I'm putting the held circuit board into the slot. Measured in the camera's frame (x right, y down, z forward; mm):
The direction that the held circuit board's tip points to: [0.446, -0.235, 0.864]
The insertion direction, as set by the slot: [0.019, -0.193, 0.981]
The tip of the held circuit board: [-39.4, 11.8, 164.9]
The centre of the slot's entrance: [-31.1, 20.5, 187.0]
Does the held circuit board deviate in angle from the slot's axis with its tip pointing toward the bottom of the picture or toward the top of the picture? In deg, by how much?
Up, 4°

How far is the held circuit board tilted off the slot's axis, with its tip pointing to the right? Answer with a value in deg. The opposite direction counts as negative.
25

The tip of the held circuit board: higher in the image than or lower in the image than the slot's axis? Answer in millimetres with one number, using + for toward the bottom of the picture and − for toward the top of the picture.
-12.8

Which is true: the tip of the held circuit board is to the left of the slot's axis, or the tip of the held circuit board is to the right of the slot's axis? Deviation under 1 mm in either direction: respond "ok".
Left
